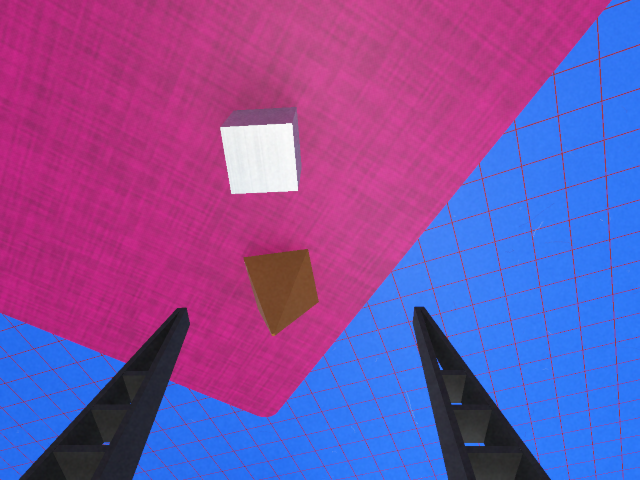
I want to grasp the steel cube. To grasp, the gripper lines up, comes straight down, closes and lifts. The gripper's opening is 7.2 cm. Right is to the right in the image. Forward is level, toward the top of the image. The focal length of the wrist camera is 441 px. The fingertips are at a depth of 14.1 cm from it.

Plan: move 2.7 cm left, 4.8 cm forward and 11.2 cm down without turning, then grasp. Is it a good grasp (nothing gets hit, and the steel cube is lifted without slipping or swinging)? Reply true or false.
false

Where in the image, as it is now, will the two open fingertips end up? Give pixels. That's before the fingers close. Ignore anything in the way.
(181, 91) and (328, 89)

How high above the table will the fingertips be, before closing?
2.0 cm

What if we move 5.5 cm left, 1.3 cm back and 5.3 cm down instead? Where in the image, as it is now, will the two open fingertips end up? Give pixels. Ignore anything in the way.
(102, 261) and (264, 260)

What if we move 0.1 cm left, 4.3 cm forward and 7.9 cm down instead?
(222, 118) and (391, 116)

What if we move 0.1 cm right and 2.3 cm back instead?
(201, 367) and (409, 367)

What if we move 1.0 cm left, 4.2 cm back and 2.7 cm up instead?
(152, 475) and (380, 476)

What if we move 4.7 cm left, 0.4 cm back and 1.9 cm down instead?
(74, 291) and (271, 289)

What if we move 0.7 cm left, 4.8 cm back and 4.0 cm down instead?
(211, 342) and (370, 341)

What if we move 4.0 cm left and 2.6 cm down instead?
(101, 270) and (293, 269)
